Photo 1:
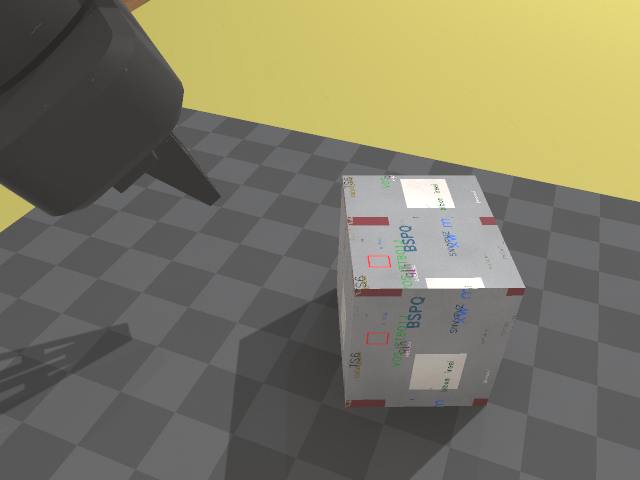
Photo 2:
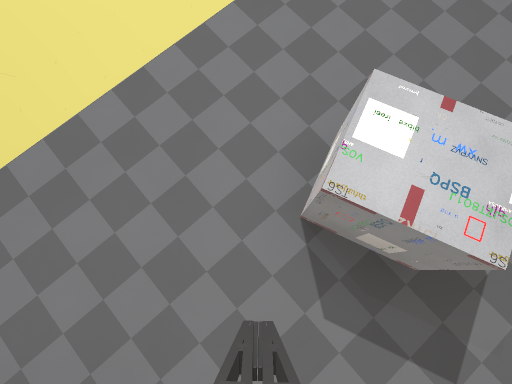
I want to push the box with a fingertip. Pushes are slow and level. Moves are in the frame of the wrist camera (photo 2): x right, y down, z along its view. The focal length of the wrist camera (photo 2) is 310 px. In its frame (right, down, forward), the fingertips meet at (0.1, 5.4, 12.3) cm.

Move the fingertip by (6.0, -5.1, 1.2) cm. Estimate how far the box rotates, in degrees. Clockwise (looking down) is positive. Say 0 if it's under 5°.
0

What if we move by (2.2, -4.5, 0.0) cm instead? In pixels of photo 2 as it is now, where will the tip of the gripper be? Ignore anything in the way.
(314, 213)

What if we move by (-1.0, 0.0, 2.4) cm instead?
(236, 305)

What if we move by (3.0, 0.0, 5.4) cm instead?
(310, 286)

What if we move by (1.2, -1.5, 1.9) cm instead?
(283, 276)
